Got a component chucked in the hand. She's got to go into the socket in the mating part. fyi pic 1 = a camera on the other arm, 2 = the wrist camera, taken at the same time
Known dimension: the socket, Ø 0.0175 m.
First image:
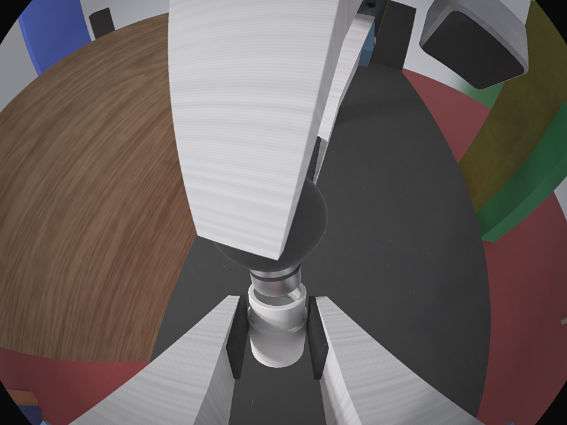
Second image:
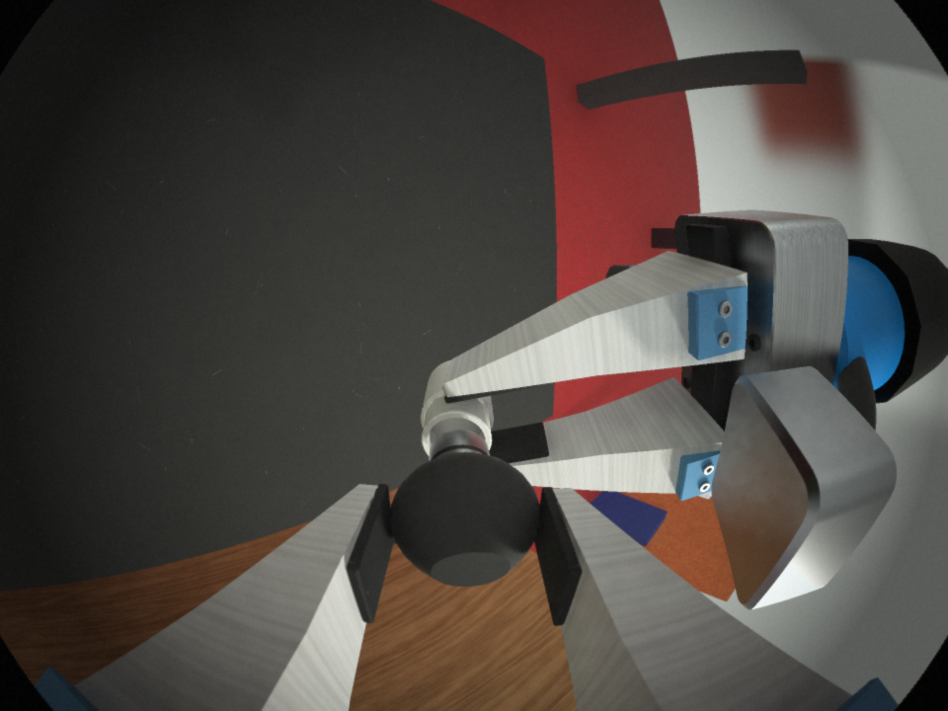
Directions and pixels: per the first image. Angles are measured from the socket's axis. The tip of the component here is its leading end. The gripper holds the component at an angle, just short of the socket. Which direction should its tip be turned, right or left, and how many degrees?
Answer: Left, 7 degrees

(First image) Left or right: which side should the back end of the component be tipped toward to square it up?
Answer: Right

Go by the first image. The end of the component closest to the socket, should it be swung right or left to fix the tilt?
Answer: It should be swung left.

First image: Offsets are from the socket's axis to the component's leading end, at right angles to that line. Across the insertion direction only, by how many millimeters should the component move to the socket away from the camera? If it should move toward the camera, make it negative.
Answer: +0.8 mm

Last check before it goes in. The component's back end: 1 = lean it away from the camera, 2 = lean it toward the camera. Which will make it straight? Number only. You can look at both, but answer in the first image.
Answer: 1

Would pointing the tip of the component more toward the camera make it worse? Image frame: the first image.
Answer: No

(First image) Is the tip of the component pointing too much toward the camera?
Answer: No
